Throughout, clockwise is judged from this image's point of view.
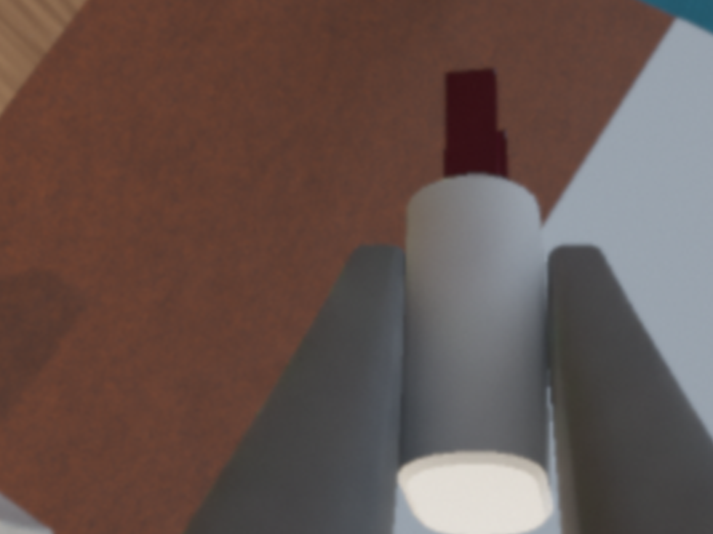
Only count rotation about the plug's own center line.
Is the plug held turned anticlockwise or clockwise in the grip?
Anticlockwise
